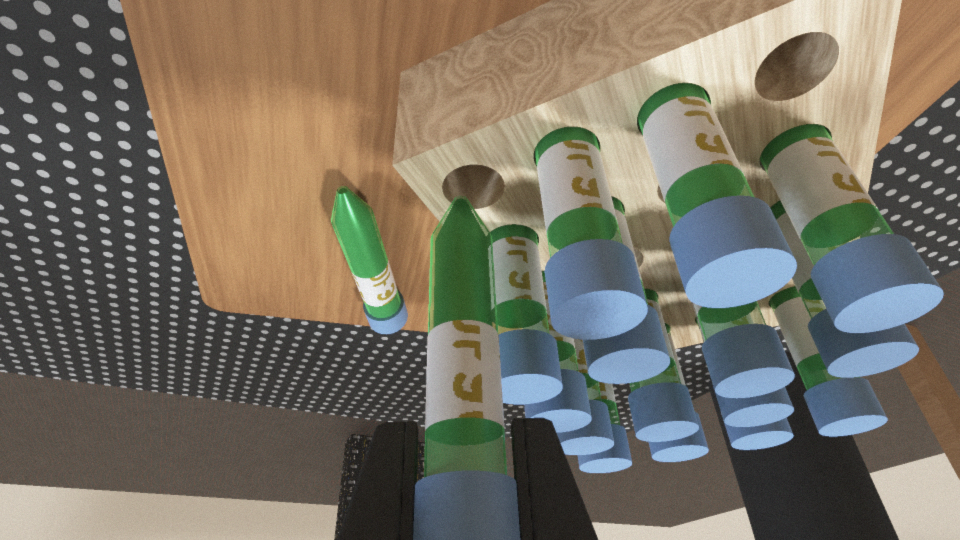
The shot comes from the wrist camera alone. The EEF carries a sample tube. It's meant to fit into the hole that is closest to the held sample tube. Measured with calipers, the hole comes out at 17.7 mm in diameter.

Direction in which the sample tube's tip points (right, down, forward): [-0.03, -0.80, 0.60]
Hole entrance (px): x=473, y=187
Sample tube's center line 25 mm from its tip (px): x=462, y=270
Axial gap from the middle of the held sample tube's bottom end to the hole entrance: 1 mm
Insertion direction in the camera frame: [-0.04, -0.81, 0.59]
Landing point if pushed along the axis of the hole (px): x=460, y=196
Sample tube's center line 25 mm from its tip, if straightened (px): x=462, y=271
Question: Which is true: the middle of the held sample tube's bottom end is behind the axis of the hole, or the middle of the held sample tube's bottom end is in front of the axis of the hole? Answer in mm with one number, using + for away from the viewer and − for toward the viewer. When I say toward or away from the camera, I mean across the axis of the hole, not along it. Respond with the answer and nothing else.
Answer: 3
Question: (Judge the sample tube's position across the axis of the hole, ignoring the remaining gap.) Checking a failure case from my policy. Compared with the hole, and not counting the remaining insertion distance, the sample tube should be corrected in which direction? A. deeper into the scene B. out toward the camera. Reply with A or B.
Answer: B
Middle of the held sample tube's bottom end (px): x=460, y=200
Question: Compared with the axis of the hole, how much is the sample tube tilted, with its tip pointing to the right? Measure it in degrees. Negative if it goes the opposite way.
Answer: 0.0
